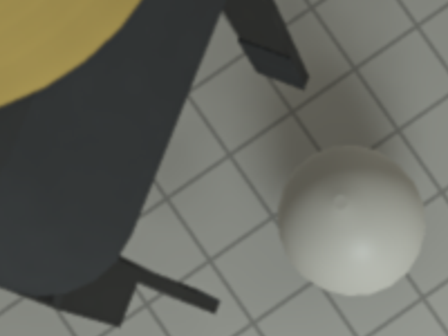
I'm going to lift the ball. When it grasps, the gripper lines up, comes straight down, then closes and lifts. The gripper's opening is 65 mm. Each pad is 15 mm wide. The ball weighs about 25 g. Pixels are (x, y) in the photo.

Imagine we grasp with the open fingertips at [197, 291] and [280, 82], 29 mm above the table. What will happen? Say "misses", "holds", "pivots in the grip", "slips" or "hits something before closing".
misses
